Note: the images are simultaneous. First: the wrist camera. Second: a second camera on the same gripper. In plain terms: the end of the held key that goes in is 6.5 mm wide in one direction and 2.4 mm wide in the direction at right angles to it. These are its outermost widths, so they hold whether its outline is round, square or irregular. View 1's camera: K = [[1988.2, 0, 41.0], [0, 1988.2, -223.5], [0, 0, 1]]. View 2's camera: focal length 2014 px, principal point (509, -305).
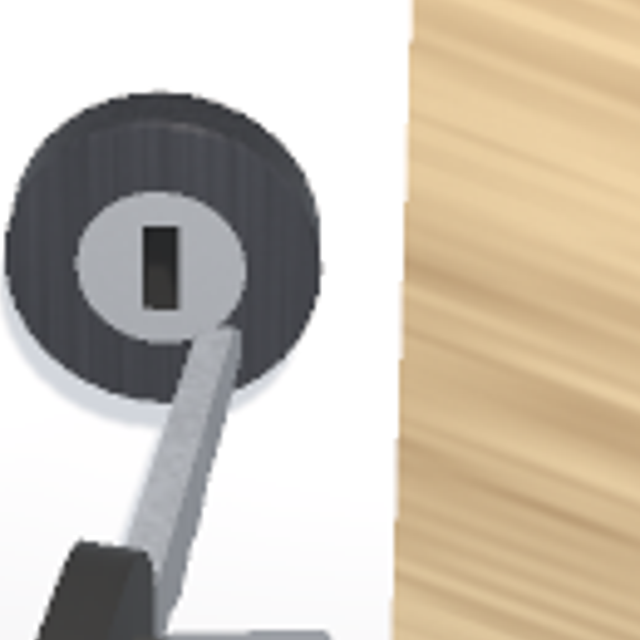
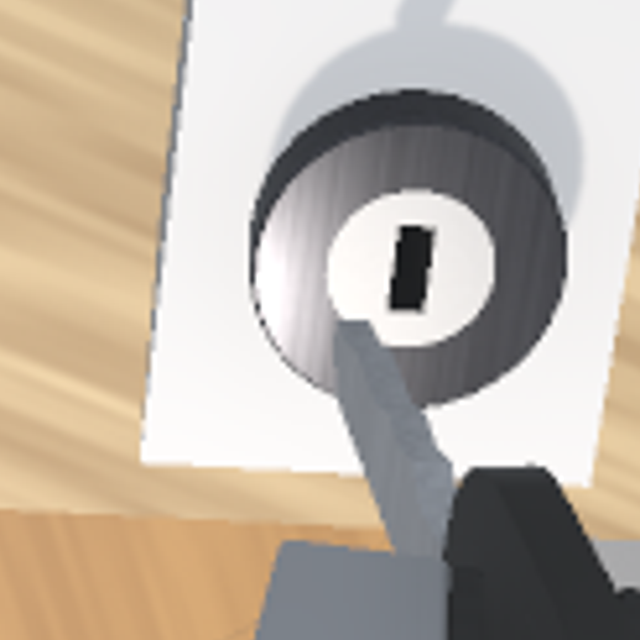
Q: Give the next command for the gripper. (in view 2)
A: Tilt the held key's rear end 9 degrees left, pivoting on its leading end. Shift the held key 5 mm right and 1 mm away from the camera. Then slide it straight in.
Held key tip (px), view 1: (224, 341)
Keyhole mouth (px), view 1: (160, 268)
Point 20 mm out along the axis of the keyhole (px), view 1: (142, 428)
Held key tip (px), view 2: (351, 333)
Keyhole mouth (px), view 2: (411, 269)
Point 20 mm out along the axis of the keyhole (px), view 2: (436, 425)
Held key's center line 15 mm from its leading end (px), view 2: (400, 453)
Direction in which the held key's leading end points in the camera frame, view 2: [-0.28, -0.20, 0.94]
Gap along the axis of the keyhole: 9 mm
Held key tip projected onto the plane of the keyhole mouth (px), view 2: (344, 264)
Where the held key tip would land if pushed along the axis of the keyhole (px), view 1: (228, 270)
